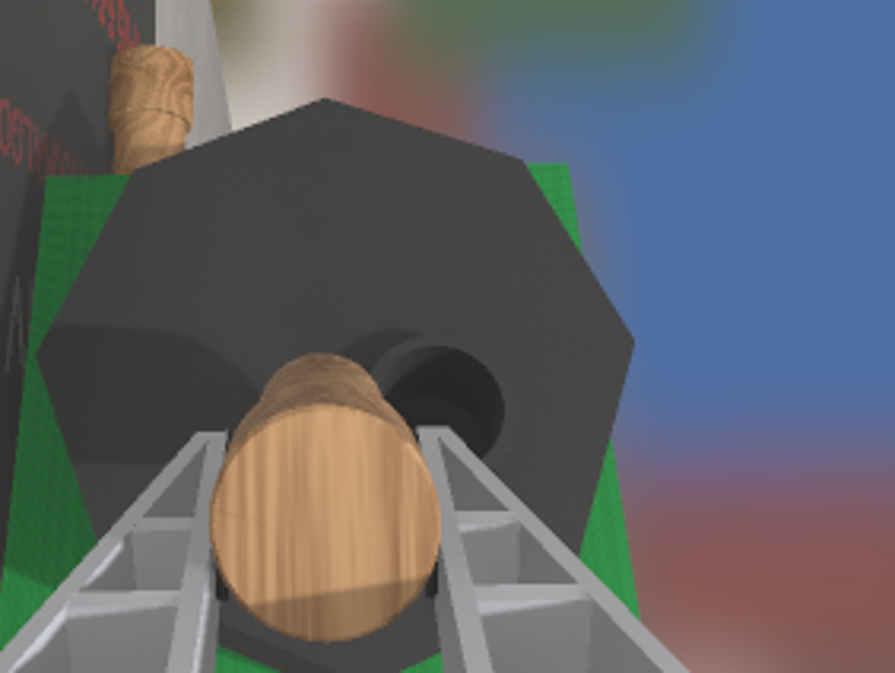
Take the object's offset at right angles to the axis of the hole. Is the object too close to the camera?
Yes.

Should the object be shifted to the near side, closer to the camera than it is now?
No

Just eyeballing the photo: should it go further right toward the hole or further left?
It should go further right.

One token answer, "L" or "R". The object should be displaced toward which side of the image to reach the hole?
R

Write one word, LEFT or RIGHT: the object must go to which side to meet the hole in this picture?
RIGHT

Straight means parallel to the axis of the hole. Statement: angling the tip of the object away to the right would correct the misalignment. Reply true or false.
true

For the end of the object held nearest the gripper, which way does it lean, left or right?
right

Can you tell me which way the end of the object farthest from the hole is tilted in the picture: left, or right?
Right

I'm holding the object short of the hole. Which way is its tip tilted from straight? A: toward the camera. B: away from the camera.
B

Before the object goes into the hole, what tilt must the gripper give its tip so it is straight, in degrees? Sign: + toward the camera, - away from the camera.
+28°

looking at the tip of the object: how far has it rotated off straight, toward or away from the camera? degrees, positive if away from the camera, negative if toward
+28°
